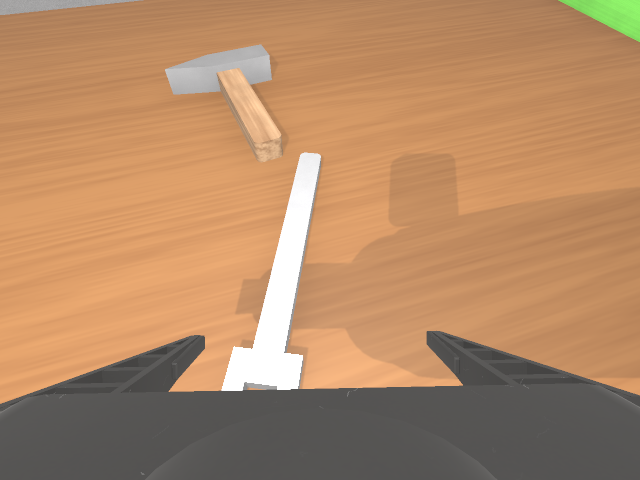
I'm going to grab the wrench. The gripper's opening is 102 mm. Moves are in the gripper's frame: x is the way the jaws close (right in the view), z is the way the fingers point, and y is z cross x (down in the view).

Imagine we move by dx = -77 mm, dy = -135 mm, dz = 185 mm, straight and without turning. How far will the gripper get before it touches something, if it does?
All the way

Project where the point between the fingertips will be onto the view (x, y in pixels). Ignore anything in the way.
[233, 141]
